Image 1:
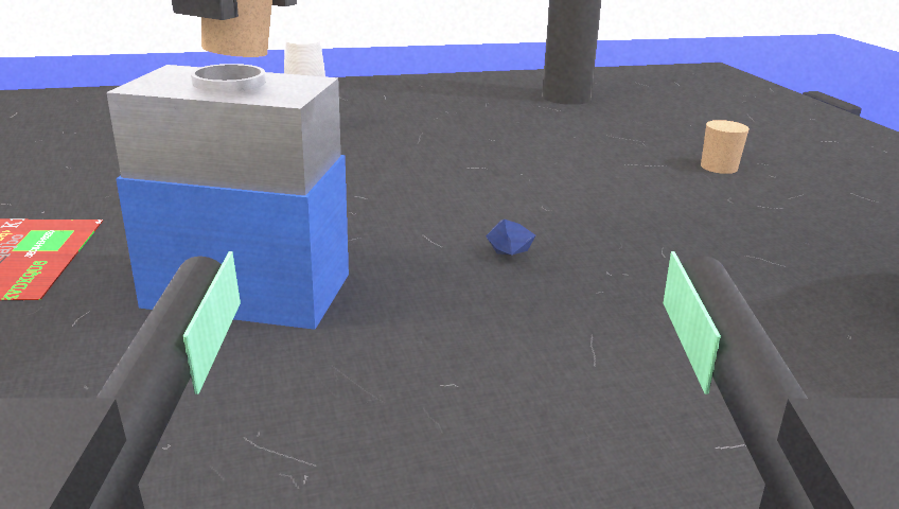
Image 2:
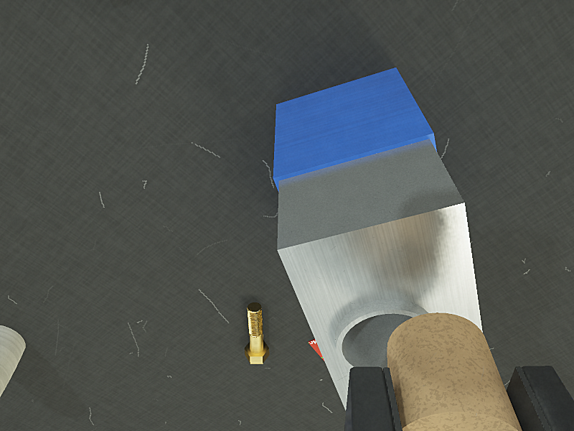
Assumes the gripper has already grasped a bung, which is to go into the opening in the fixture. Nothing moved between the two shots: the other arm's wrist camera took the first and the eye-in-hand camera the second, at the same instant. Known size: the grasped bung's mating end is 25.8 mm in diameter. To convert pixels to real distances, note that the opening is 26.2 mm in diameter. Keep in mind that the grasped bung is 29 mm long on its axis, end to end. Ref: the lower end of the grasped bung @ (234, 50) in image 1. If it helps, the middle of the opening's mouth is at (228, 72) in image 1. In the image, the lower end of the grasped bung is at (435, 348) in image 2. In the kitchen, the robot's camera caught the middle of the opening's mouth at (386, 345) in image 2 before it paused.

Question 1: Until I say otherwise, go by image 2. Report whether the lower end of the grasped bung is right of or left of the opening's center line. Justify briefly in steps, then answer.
Leading end at (435, 348), opening at (386, 345)
Gap along the axis ≈ 11.9 mm
Pushed straight in, it lands at (424, 314)
Its miss has a component of 44.9 px right
Scale that way ≈ 3.6 px/mm
Offset = 44.9 / 3.6 = 12.5 mm
Final answer: right

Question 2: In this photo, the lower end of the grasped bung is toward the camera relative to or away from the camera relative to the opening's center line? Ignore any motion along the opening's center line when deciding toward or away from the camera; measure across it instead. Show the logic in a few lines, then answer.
Image 2: leading end at (435, 348), opening at (386, 345)
Image 1: leading end at (234, 50), opening at (228, 72)
Let g be the gap along the axis, d the offset away from image 2's camera, and s the offset to the right in image 2
s ≈ 12.5 mm
In image 2 it looks 2.8 mm out along the axis: 0.77 g + 0.63 d - 0.03 s = 2.8
In image 1 it looks 3.3 mm across the axis (right is positive): -0.9 d - 0.43 s = 3.3
Solving: g = 12.0 mm, d = -9.6 mm
Final answer: toward

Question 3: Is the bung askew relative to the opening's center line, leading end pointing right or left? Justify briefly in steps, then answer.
Leading end at (435, 348)
20 mm back along its center line: (449, 416)
If it were straight, that would be at (458, 420)
The difference has a component of 8.1 px left
At about 4.66 px/mm, that's 8.1 / 4.66 = 1.7 mm
Its tail end leans asin(1.7 / 20) = 5° that way, so its leading end points right
Final answer: right

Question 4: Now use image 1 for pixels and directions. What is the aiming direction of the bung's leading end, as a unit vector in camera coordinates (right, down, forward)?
[-0.14, 0.91, 0.39]

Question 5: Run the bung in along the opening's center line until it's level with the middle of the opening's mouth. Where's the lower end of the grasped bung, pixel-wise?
(237, 81)

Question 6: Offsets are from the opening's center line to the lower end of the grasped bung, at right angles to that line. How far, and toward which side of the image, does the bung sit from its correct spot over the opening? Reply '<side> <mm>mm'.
right 3.4mm

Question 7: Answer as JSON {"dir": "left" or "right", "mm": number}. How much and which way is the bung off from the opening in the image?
{"dir": "right", "mm": 3.4}
